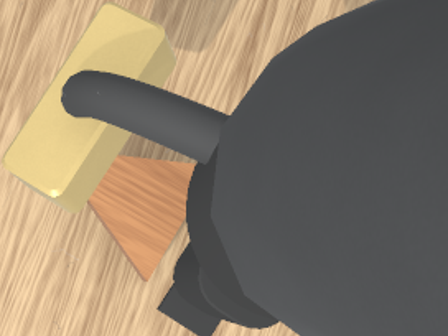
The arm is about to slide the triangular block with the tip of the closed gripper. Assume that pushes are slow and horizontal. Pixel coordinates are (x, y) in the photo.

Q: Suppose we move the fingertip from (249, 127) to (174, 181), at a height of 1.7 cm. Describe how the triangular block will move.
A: It slides, and turns clockwise by about 20° (seen from above).
